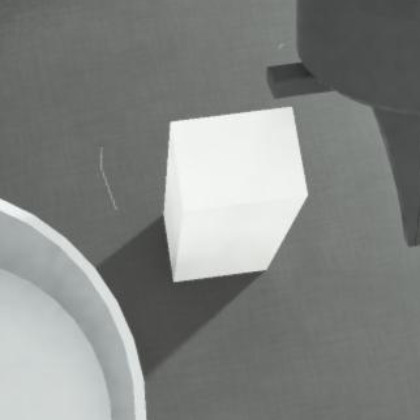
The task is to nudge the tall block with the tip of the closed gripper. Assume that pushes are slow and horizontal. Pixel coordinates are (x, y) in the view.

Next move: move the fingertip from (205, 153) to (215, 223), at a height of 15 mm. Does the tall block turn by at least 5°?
No
